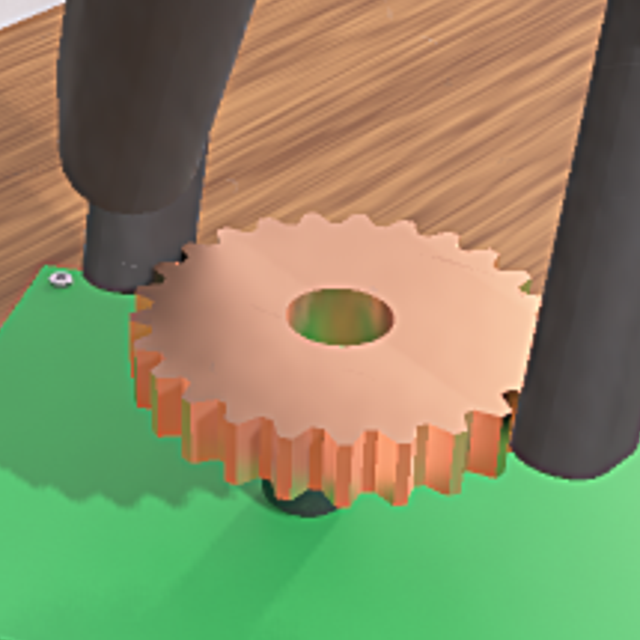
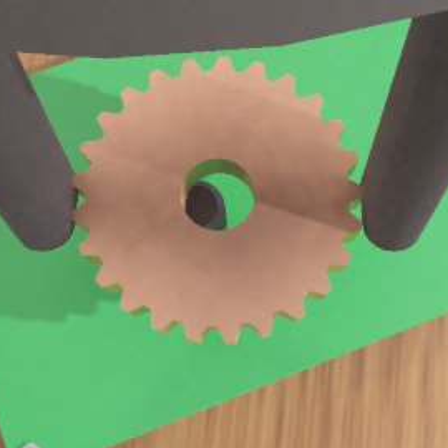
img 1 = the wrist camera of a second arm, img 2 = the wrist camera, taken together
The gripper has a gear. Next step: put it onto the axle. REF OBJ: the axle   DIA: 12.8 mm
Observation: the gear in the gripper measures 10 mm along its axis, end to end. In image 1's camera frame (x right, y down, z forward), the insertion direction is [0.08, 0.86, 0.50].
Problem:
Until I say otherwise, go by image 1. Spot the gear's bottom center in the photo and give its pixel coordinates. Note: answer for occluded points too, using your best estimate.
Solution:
[336, 374]

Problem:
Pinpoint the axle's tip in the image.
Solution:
[309, 398]

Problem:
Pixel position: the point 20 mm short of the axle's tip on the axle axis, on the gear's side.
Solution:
[314, 280]

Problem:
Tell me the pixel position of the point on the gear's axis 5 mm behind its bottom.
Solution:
[338, 344]

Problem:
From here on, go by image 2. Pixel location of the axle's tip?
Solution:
[195, 206]

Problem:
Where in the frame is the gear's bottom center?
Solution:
[219, 206]

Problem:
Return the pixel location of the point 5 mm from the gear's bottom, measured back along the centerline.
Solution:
[218, 200]

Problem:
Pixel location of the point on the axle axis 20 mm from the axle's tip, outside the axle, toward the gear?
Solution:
[187, 179]

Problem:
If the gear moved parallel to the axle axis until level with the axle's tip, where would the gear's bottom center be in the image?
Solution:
[221, 215]

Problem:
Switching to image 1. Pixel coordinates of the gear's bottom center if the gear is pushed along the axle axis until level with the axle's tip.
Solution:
[334, 420]

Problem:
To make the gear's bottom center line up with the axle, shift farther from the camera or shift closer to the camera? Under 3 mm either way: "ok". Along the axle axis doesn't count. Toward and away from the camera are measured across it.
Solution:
Farther

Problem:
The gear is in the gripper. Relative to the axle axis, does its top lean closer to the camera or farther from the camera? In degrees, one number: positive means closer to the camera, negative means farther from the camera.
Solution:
0

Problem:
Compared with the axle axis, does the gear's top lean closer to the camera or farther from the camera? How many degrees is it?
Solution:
0 deg

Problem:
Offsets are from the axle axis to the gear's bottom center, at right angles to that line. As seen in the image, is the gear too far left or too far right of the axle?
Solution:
Too far right

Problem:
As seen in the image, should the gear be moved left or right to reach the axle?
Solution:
Left
